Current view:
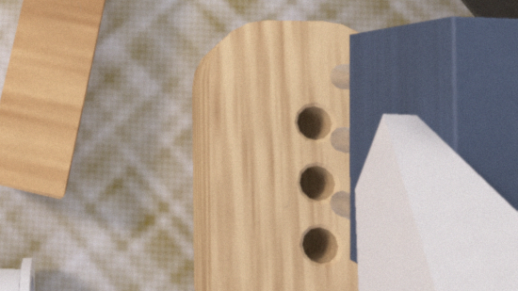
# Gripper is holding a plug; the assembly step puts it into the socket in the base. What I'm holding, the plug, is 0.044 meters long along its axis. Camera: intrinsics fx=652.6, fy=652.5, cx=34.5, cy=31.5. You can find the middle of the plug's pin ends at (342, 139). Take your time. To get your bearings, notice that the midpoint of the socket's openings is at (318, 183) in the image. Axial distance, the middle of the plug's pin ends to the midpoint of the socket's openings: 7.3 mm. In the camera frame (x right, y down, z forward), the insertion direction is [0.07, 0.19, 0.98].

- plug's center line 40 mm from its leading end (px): (485, 162)
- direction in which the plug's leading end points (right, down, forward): [0.00, 0.09, 1.00]
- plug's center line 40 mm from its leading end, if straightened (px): (459, 129)
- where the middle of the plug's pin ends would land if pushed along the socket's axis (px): (328, 140)
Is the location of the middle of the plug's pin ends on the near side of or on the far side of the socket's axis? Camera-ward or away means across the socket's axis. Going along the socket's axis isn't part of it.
far side
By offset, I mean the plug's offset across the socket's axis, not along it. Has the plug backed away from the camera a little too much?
Yes
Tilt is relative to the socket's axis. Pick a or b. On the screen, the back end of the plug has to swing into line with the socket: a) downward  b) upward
b
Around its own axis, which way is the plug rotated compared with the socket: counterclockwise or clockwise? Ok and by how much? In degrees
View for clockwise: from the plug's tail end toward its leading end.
clockwise, 0.5°
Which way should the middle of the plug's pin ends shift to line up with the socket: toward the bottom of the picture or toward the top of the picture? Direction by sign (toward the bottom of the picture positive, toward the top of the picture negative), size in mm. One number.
8.4
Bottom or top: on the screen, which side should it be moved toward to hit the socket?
bottom
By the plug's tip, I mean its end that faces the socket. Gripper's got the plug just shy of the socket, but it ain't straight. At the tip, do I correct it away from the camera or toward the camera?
Away
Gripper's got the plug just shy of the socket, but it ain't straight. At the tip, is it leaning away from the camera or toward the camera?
Toward
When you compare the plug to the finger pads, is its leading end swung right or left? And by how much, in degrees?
0.0°
